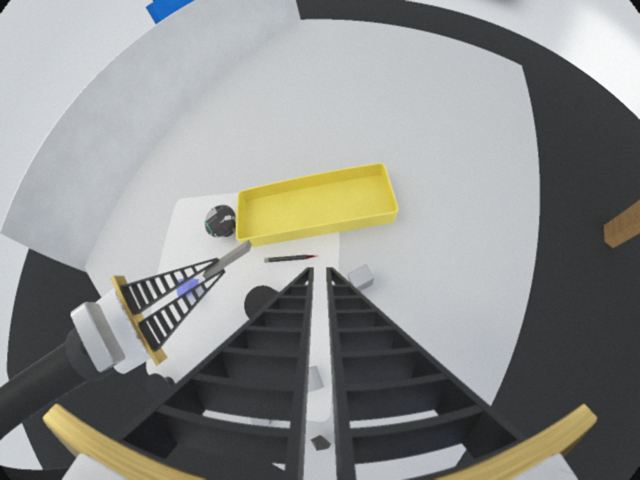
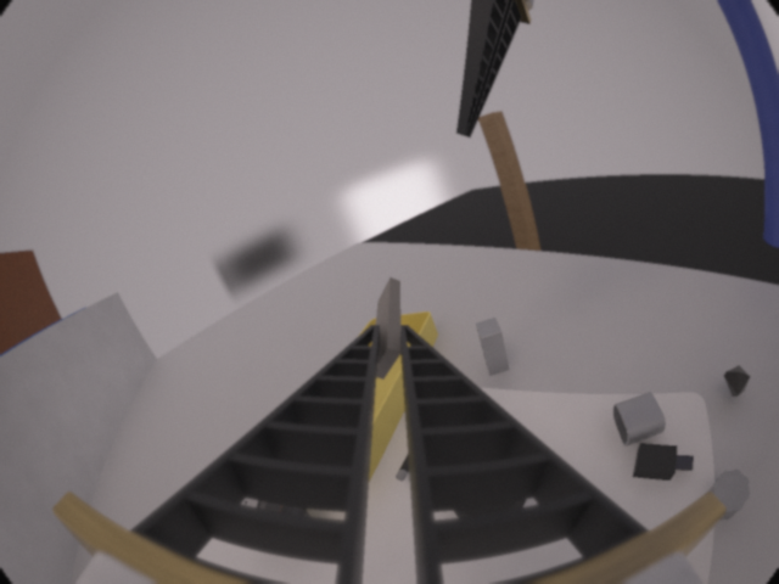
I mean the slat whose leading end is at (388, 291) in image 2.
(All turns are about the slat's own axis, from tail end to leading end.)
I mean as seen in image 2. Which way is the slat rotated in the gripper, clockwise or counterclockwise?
Clockwise
